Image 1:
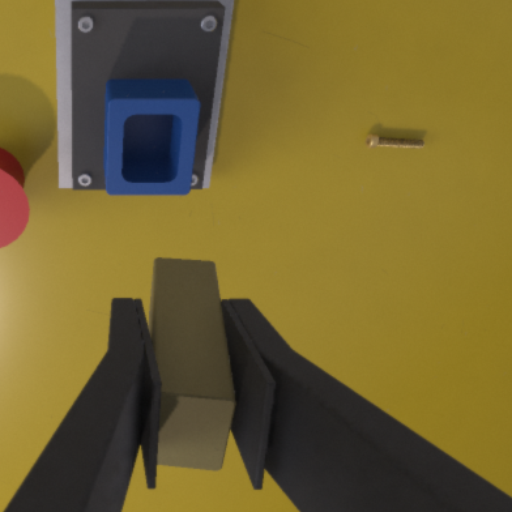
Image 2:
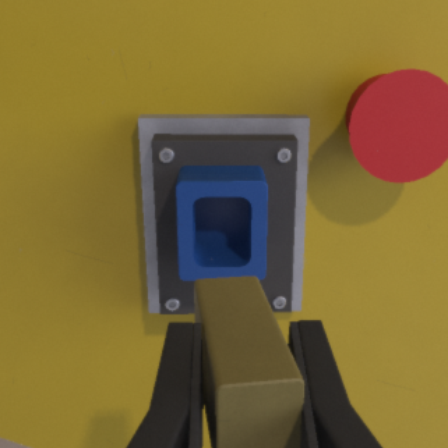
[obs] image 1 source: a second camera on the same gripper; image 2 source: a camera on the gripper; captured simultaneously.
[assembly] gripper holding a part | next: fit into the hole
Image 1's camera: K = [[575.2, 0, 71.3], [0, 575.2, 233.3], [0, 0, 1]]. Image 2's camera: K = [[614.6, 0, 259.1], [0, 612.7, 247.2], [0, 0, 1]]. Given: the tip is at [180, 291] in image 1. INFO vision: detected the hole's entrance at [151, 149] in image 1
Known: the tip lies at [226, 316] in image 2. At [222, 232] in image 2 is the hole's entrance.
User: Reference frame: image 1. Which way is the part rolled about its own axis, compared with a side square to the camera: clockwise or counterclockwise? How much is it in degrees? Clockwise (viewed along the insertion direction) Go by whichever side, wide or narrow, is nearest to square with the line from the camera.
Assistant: Clockwise, 8 degrees
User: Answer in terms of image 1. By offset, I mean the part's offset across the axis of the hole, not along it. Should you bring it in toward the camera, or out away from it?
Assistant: In toward the camera
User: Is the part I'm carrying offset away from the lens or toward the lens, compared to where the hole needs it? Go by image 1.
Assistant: It's offset away from the lens.
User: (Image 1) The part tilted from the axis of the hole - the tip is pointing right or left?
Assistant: Right
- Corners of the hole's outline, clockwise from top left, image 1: [124, 114], [183, 114], [176, 182], [121, 182]
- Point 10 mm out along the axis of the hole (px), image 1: [154, 161]
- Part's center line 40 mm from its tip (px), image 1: [187, 413]
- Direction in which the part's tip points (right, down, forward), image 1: [0.12, -0.53, 0.84]
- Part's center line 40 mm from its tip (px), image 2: [255, 416]
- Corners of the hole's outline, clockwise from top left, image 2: [192, 197], [251, 196], [251, 266], [193, 267]
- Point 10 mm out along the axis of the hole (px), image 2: [222, 242]
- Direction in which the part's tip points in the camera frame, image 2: [-0.18, -0.35, 0.92]
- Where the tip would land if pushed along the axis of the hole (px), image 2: [222, 216]
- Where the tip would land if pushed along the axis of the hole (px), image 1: [149, 165]
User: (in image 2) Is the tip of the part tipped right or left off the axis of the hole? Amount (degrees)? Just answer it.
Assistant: Left, 7 degrees
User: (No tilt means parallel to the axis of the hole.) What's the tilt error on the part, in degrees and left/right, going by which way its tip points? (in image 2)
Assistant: 7° left
